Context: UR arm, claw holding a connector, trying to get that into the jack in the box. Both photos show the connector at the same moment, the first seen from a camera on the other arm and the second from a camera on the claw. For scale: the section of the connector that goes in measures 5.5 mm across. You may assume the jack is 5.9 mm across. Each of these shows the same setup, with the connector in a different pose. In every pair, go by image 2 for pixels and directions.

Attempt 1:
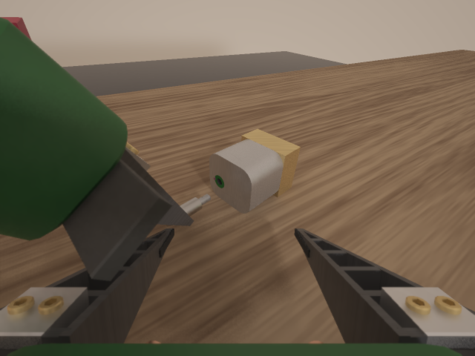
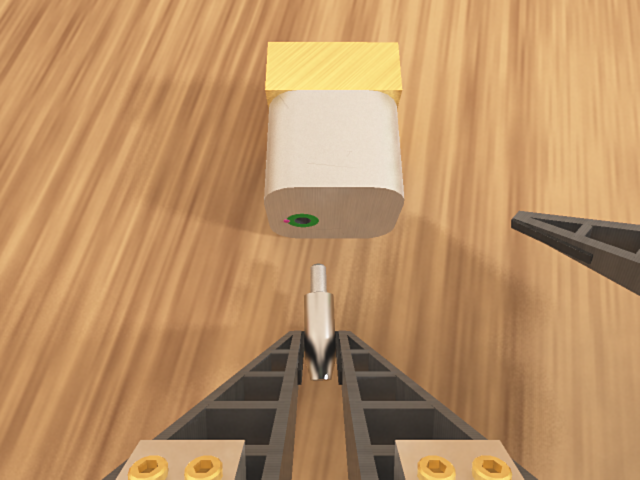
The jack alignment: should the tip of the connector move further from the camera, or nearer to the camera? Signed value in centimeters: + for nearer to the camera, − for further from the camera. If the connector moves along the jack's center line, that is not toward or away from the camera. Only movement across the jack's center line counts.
0.32
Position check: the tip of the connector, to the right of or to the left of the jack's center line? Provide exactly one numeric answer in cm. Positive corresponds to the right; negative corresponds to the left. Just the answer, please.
0.56
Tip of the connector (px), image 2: (318, 265)

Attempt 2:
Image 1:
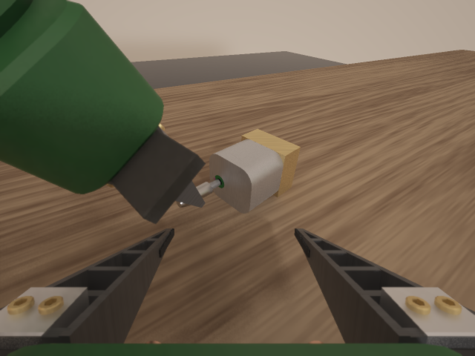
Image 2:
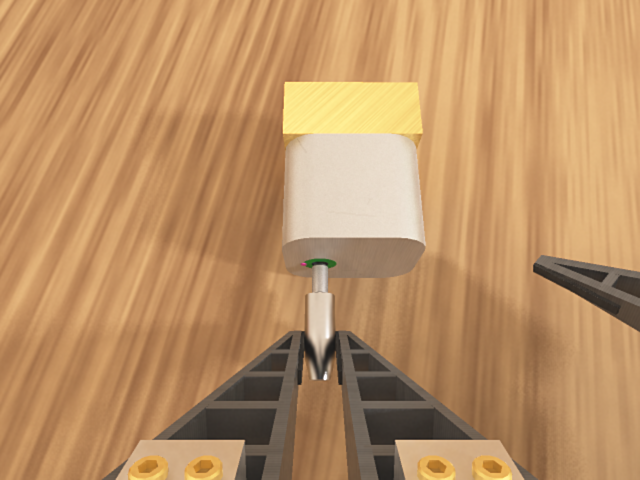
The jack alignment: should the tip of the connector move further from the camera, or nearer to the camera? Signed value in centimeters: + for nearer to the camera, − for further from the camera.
0.00
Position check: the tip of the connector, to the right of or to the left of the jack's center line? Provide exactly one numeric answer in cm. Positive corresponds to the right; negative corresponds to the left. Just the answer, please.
0.00
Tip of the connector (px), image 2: (320, 265)

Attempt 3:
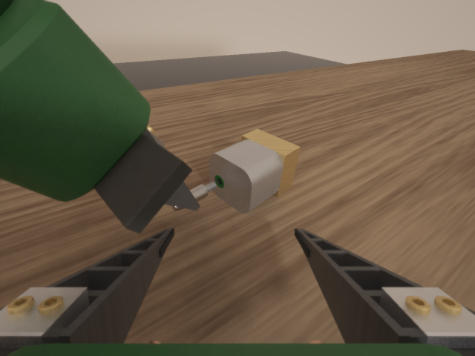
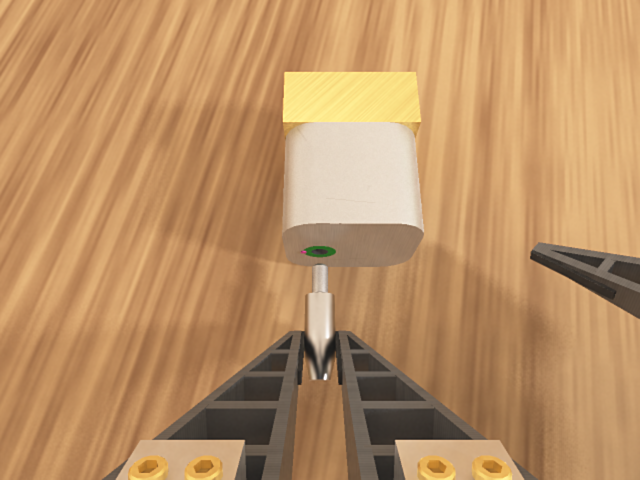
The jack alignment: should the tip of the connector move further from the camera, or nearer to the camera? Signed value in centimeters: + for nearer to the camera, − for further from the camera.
0.01
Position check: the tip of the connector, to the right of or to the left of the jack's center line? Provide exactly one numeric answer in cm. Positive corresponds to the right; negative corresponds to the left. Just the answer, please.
0.01
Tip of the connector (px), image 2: (319, 265)

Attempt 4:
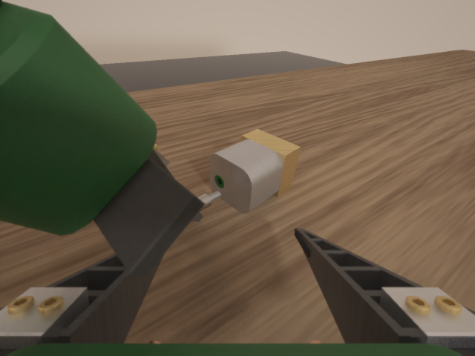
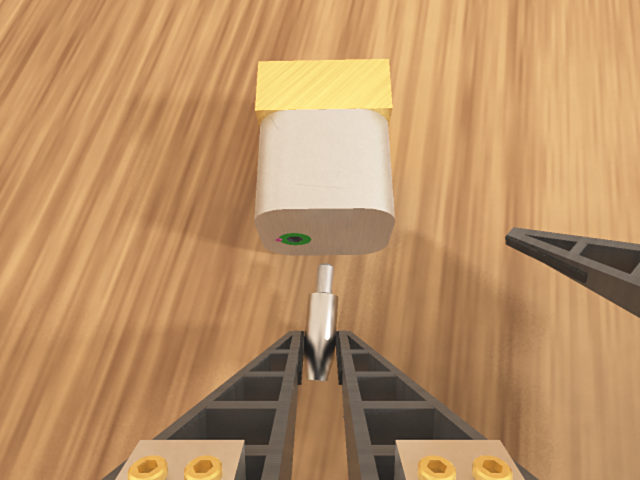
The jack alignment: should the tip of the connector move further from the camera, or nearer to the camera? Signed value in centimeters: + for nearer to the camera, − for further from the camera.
-0.04
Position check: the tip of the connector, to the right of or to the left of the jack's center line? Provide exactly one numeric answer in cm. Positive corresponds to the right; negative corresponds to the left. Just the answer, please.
1.10
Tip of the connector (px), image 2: (325, 265)
